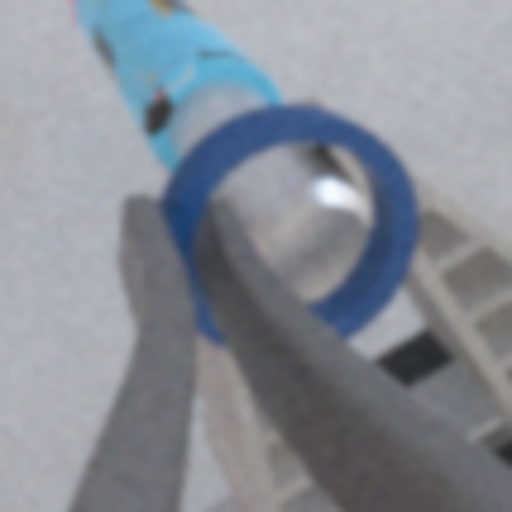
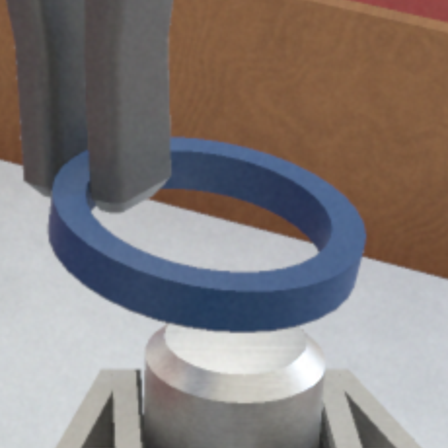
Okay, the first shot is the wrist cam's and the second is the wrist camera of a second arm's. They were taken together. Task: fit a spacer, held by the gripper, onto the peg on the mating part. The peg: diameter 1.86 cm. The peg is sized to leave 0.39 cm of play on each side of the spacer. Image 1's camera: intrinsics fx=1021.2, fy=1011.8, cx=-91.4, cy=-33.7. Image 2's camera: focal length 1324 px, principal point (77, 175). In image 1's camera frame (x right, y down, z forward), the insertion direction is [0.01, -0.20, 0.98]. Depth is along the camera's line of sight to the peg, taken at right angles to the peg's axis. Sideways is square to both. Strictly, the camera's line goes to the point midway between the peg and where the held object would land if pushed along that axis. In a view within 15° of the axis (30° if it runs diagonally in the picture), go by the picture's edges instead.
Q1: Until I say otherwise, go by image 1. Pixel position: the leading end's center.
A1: (275, 223)

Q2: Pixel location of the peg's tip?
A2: (320, 251)

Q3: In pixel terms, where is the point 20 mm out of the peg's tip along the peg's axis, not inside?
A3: (384, 330)

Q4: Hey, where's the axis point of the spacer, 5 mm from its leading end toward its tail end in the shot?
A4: (294, 241)

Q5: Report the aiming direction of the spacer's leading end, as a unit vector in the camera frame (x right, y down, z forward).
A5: [-0.13, -0.20, 0.97]

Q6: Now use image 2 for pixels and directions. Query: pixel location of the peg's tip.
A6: (235, 337)

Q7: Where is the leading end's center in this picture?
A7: (201, 246)

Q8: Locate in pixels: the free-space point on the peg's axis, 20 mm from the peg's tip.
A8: (244, 157)

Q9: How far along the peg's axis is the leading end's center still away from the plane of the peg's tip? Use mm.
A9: 6 mm

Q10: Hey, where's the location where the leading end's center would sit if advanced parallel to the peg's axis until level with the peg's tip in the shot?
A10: (199, 291)

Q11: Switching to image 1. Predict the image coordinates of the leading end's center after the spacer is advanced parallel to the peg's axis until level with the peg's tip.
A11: (262, 205)

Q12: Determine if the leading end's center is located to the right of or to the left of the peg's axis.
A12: left

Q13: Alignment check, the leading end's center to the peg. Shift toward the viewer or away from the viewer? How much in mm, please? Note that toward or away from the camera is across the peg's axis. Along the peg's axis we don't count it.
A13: 10 mm away

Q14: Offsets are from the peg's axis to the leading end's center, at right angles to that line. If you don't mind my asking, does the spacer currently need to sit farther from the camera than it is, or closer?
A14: farther
